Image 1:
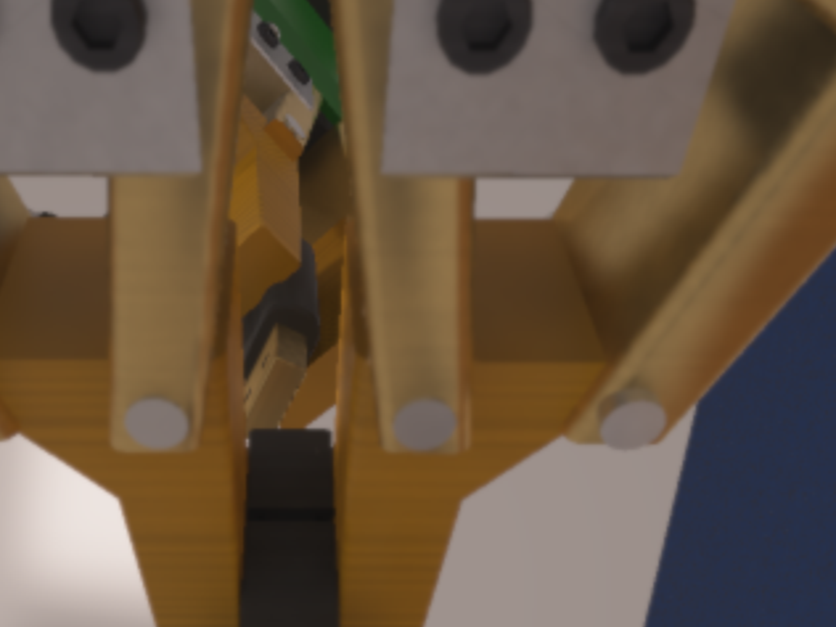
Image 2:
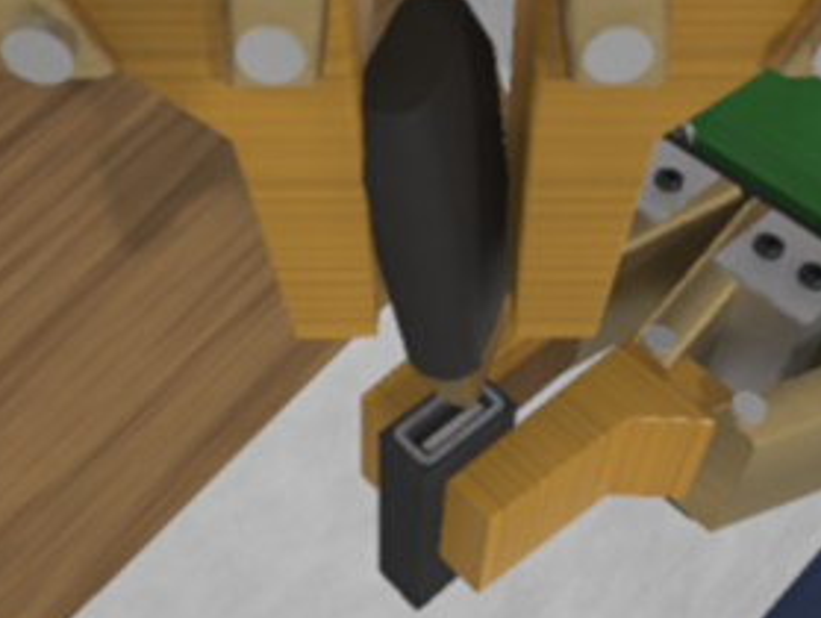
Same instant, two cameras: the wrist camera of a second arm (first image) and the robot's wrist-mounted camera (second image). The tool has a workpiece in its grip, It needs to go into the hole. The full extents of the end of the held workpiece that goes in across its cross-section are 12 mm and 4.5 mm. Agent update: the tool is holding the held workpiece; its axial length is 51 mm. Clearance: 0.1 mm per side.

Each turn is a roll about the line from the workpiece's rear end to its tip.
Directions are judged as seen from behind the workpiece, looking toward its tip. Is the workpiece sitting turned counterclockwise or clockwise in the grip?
Clockwise

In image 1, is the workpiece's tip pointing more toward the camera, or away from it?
Toward
